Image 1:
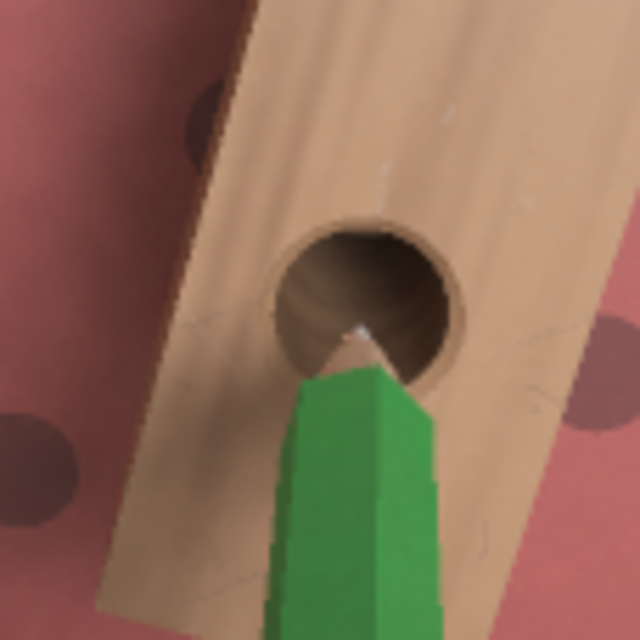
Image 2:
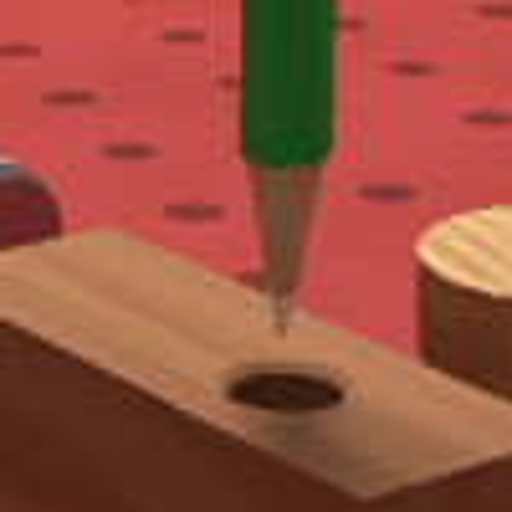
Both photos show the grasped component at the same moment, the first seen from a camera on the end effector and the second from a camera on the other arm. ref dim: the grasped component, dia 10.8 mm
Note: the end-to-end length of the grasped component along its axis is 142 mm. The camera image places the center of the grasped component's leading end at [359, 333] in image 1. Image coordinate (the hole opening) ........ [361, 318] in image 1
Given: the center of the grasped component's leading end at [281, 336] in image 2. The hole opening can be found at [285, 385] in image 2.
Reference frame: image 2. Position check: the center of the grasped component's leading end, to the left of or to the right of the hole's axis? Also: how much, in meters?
0.0007 m left
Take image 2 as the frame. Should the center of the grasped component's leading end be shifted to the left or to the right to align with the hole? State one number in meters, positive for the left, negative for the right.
-0.0007
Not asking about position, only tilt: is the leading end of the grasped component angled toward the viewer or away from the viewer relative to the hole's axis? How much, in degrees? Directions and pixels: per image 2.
0°
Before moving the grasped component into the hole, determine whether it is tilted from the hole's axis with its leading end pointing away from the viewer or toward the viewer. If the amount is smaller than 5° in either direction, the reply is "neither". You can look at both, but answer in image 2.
neither
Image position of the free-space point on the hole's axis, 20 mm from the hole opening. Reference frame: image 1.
[359, 407]
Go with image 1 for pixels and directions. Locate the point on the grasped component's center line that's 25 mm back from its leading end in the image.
[355, 452]
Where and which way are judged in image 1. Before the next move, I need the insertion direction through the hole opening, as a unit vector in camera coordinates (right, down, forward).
[0.02, -0.38, 0.92]
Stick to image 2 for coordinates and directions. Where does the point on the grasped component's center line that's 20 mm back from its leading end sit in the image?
[285, 170]
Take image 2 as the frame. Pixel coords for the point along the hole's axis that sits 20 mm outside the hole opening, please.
[290, 220]
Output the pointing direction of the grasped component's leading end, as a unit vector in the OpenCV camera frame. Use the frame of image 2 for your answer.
[0.01, 0.95, 0.30]
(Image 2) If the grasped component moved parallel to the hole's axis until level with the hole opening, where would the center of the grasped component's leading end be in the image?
[279, 384]
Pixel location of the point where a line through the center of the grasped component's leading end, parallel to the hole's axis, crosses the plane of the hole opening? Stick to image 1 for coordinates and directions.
[359, 309]
